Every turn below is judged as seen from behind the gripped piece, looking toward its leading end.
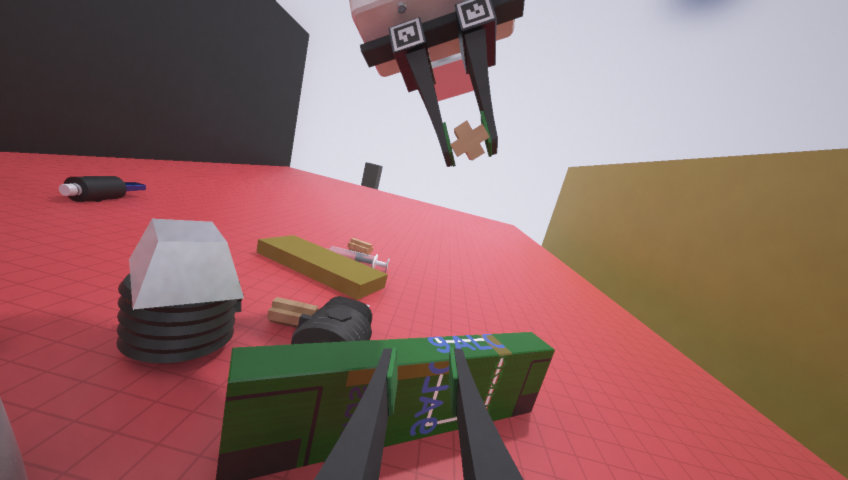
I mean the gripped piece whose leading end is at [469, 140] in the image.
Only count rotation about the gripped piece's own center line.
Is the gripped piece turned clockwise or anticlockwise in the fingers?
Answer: Clockwise
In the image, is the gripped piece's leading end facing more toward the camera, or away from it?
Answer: Toward
